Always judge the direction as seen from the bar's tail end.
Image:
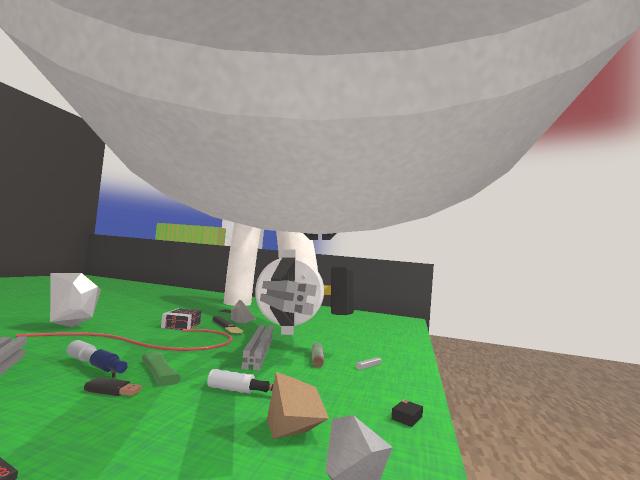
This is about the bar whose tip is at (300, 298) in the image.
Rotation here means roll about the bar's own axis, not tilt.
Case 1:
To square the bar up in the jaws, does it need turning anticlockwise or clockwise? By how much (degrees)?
9° clockwise
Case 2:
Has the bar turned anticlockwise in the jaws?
Yes
